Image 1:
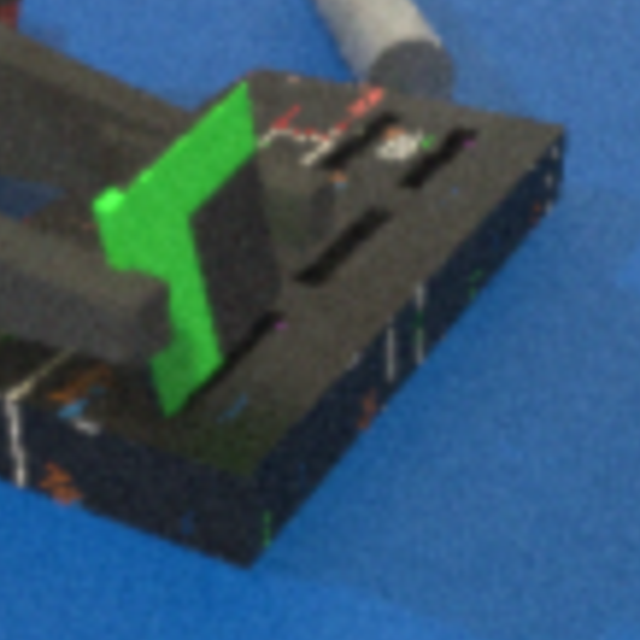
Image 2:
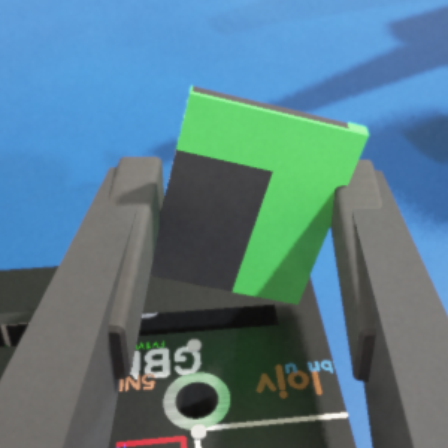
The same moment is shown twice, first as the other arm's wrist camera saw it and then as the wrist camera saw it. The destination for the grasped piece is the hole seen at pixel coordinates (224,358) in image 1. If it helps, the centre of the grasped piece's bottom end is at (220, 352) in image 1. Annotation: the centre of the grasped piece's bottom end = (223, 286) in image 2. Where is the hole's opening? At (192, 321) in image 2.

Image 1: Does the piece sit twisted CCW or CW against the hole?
It sits twisted 7° CW.
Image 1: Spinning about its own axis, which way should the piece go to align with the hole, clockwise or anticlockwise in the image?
It should go anticlockwise.
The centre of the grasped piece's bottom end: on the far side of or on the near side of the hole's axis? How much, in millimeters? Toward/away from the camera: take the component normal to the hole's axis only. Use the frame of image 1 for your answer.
5.5 mm to the near side
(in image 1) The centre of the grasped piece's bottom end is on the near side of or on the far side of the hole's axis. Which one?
near side
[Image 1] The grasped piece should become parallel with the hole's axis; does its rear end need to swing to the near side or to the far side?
far side
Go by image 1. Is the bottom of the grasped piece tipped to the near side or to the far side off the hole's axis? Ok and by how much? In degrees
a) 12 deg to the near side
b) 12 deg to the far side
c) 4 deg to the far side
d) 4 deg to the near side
b
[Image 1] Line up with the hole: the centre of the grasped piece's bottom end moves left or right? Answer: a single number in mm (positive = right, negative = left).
0.5
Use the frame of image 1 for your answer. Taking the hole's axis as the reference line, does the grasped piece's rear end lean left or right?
left
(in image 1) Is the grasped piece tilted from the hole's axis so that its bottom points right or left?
right
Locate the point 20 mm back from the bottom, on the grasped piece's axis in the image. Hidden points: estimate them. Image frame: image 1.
(191, 227)
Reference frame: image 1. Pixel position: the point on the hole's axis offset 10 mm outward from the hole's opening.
(222, 291)
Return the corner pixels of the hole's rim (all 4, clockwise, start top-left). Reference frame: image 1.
(153, 406), (260, 307), (288, 315), (184, 416)
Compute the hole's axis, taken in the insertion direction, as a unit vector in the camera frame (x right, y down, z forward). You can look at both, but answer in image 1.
[0.01, 0.85, 0.53]
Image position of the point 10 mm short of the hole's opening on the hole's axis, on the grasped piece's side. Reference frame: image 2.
(190, 273)
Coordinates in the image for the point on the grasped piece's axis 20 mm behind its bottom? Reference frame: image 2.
(256, 183)
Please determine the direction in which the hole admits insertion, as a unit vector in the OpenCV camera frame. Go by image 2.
[-0.02, 0.84, 0.54]
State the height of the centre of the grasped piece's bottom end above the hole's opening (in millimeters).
4.5
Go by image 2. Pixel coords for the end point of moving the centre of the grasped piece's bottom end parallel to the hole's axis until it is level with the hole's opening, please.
(223, 306)
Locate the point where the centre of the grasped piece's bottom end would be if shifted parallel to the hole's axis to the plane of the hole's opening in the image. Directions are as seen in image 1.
(221, 382)
